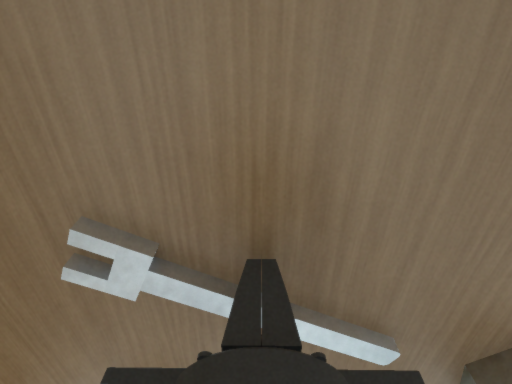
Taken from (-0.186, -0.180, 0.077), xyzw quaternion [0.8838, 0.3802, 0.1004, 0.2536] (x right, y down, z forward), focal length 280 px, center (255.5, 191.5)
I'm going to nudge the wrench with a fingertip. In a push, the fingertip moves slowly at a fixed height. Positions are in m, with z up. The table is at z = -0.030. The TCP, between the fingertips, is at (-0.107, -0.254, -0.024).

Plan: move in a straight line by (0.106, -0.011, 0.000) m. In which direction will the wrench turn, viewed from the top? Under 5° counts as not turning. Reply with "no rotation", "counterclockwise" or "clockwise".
clockwise

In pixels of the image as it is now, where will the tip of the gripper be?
(357, 359)
